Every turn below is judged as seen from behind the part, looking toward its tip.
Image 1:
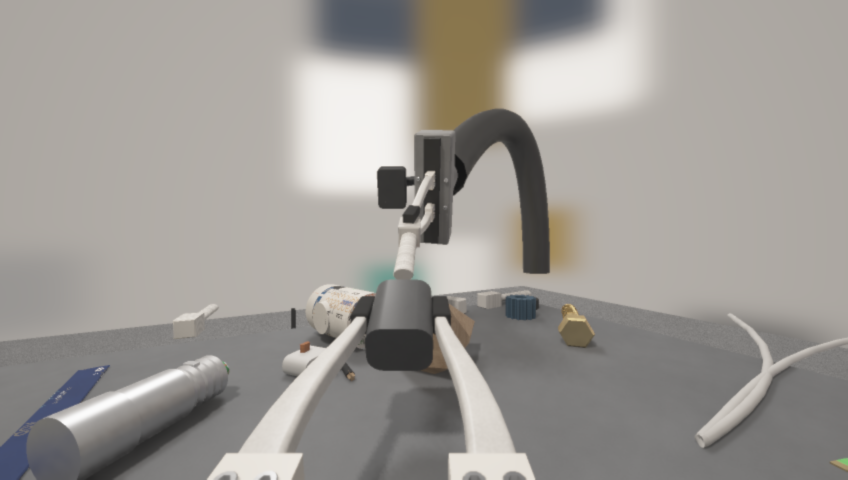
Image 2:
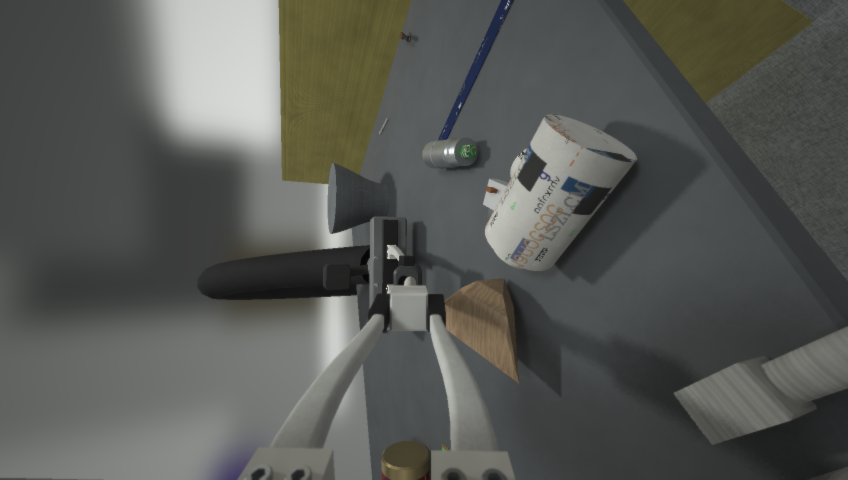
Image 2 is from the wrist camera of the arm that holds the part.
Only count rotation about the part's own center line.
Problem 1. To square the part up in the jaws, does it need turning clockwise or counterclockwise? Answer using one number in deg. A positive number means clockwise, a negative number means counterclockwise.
0.0
